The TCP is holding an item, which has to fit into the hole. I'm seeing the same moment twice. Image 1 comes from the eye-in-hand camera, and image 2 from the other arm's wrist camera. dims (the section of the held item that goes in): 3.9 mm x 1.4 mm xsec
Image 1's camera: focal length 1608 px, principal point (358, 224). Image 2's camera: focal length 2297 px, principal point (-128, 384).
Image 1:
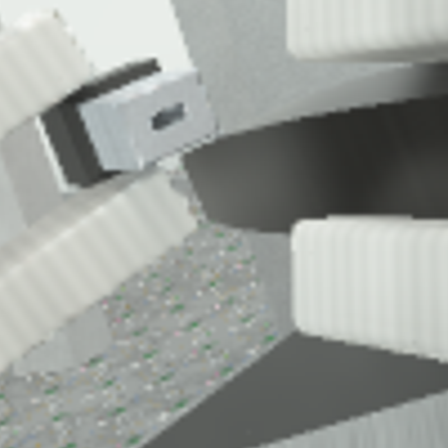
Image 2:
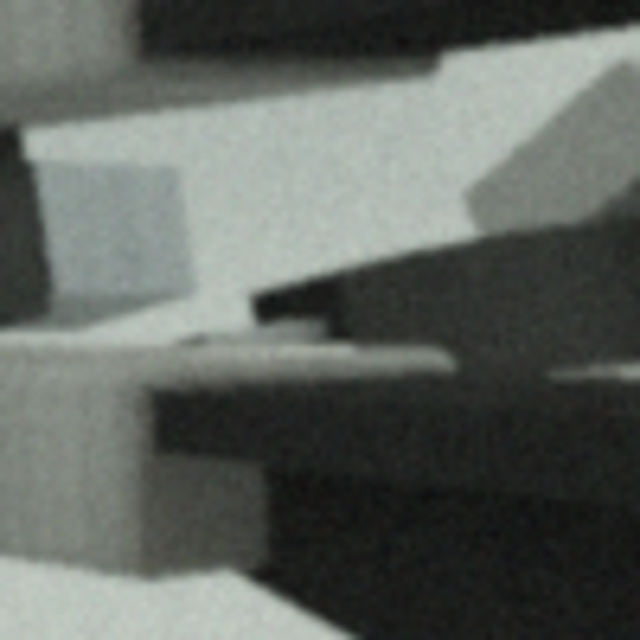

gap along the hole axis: 1.5 mm
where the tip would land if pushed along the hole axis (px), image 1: (180, 178)
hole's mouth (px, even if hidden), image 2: (132, 251)
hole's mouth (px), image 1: (170, 117)
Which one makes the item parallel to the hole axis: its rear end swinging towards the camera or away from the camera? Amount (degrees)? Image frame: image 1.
away, 1 degree
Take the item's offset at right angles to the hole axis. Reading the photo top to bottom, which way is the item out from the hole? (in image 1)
Toward the bottom
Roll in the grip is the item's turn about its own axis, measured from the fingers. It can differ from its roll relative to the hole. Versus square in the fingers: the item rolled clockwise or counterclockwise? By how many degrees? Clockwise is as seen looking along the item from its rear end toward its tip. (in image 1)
Can't tell exactly from this view: probably between 18 degrees counterclockwise and 47 degrees counterclockwise. I'd look again from closer, or from another side.
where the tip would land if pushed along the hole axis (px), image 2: (166, 349)
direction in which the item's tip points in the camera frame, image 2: [-0.76, 0.09, -0.64]
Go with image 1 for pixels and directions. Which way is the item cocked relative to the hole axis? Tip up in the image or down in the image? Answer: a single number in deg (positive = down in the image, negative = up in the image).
3
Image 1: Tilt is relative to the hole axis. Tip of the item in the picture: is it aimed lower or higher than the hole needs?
lower
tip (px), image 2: (184, 349)
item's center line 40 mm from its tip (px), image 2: (567, 305)
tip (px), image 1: (185, 178)
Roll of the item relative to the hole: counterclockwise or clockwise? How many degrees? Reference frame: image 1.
Unclear from this view: probably between 14 degrees clockwise and 14 degrees counterclockwise. A closer look or another angle would help.
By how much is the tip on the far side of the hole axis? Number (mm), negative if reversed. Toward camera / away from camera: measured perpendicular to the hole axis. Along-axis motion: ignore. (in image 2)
-2.9
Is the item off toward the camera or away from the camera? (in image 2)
toward the camera
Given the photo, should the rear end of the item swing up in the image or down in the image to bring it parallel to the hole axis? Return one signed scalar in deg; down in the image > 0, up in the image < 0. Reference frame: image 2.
4
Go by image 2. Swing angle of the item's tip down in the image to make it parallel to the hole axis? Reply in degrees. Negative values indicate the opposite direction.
-4
